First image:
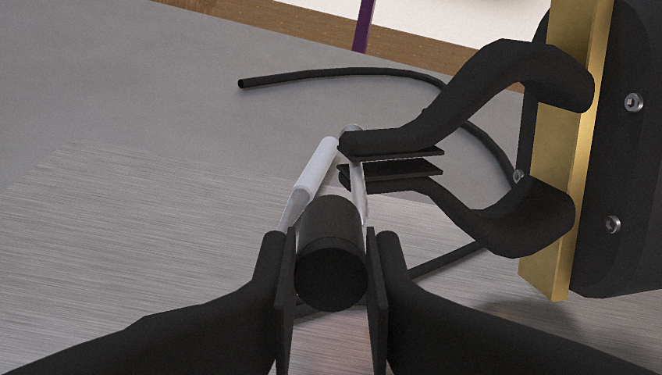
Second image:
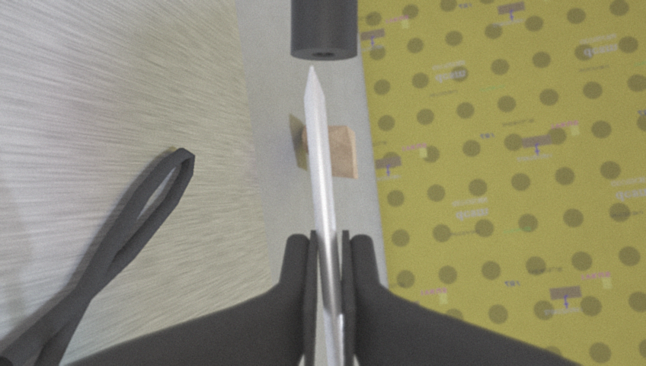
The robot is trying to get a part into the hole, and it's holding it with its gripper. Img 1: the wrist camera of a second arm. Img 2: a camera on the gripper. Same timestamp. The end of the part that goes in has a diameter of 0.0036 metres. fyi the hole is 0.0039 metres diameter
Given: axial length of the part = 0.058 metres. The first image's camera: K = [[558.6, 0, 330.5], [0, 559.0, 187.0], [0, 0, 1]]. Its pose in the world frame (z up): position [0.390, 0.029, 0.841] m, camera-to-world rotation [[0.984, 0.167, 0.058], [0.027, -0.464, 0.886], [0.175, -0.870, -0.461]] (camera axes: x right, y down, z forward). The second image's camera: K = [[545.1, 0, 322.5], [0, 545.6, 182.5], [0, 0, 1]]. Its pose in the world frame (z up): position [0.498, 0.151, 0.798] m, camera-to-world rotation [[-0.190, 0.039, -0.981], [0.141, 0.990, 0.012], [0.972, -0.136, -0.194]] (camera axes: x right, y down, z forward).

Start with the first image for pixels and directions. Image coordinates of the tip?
(362,225)

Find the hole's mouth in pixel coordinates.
(330,222)

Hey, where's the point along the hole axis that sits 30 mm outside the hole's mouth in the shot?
(330,177)

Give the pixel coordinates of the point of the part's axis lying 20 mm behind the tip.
(358,186)

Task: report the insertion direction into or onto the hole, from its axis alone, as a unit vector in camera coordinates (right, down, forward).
[0.00, 0.33, -0.94]

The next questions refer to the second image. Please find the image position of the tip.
(311,66)

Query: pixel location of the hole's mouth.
(324,54)

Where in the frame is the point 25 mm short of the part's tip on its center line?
(324,209)

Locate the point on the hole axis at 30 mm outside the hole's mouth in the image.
(323,216)

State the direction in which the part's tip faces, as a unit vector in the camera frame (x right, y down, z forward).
[-0.09, -1.00, -0.04]

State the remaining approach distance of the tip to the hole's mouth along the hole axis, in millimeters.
3.3 mm

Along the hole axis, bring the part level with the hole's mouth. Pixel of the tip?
(311,47)

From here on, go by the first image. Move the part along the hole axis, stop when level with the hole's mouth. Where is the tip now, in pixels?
(363,231)

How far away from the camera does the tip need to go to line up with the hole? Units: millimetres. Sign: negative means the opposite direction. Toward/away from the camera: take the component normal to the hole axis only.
-2.5

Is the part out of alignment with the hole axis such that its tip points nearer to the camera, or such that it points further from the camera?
Further

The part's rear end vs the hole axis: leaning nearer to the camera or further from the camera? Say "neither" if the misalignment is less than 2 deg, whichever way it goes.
Nearer

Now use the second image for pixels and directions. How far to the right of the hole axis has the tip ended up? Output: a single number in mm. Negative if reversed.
-2.2
